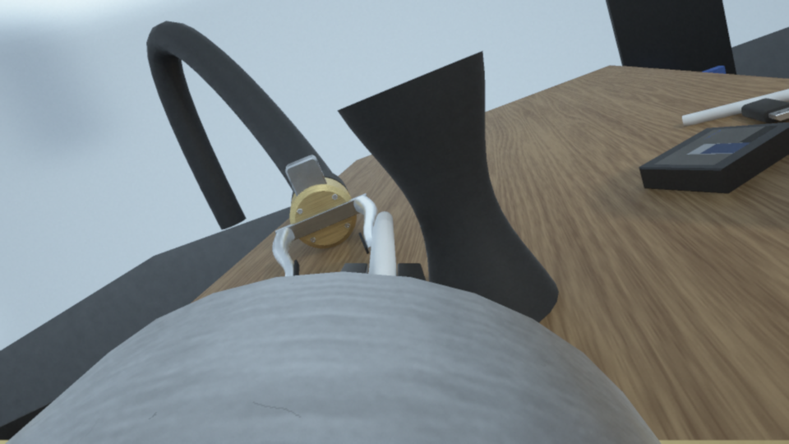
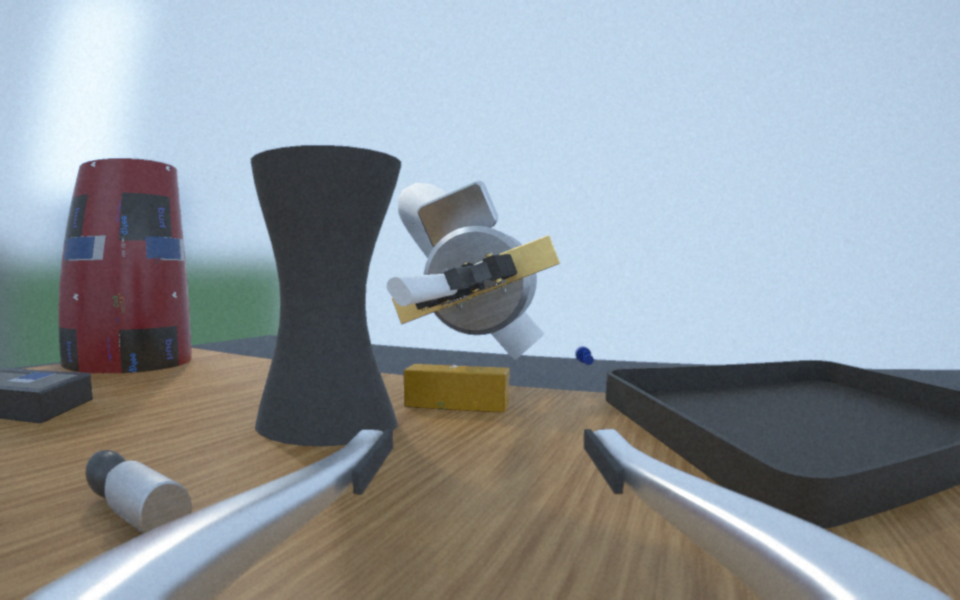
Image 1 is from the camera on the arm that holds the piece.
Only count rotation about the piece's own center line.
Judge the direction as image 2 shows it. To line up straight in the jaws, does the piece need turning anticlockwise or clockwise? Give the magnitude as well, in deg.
17.5 degrees clockwise

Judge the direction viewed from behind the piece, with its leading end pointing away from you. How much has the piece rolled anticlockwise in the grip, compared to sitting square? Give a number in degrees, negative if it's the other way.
-17.5

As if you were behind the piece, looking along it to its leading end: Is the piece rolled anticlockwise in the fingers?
No

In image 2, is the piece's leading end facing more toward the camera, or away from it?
Toward

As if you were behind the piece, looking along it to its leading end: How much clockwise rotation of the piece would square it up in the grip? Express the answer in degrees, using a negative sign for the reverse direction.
-17.5
